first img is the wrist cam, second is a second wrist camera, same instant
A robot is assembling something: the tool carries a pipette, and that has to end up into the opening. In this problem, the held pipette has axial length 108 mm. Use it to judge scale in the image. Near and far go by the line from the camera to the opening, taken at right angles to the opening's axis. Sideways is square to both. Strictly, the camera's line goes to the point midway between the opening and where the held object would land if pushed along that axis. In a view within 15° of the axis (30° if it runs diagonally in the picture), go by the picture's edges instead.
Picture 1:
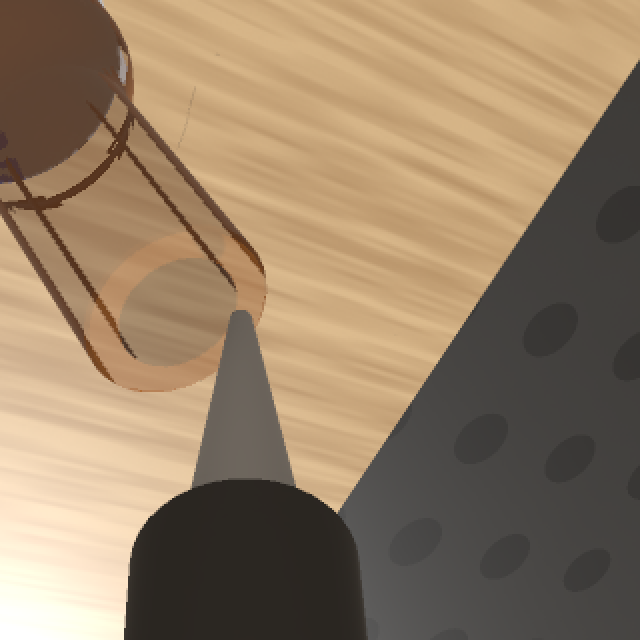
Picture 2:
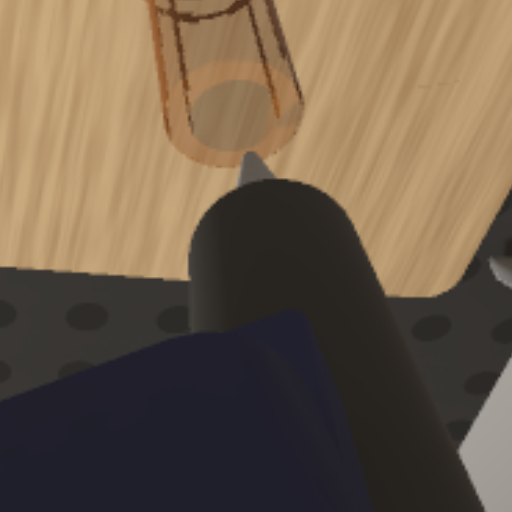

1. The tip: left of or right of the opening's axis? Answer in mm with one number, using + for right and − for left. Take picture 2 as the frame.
0.9

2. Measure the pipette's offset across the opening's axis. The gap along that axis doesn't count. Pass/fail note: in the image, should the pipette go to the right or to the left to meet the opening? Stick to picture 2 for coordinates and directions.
To the left

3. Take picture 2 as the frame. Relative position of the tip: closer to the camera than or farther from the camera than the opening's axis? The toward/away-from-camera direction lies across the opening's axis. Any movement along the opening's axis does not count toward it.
farther

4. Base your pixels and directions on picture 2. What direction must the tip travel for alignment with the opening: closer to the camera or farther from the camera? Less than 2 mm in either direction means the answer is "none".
closer

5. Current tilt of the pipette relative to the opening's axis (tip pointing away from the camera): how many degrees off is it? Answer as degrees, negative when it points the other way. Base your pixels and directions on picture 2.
24.2

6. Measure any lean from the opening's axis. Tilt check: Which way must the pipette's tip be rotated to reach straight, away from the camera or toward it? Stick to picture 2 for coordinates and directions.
The tip must be rotated 24.2° toward the camera.
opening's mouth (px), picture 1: (178, 313)
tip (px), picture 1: (241, 319)
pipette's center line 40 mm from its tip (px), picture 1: (245, 618)
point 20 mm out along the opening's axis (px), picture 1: (271, 440)
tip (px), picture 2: (250, 158)
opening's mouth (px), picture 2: (234, 116)
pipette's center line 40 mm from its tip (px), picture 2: (279, 281)
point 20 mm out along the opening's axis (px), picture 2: (257, 222)
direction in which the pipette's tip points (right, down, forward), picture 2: [0.00, -0.31, 0.95]
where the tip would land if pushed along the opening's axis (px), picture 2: (246, 142)
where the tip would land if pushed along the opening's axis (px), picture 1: (226, 300)
